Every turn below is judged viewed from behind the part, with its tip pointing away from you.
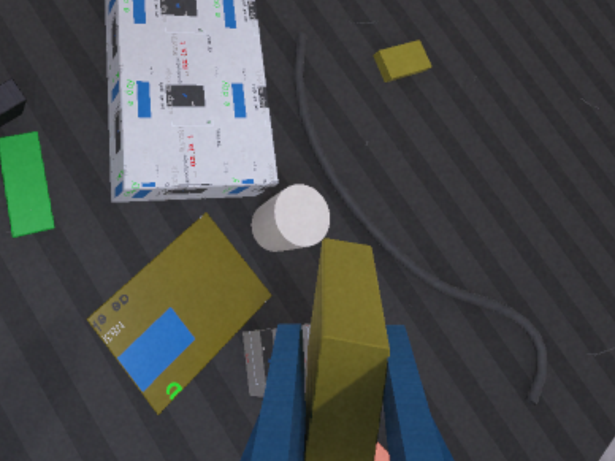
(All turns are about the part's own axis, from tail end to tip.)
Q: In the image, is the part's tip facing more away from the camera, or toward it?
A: Away
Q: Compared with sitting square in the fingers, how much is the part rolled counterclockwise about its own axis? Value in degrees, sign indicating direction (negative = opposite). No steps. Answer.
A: -10
